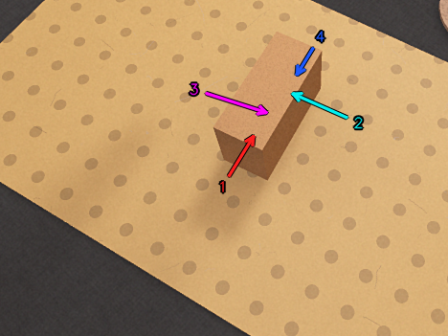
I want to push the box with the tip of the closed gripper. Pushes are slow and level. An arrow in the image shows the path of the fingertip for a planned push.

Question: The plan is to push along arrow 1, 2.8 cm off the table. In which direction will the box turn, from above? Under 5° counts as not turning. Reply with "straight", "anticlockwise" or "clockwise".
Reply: straight
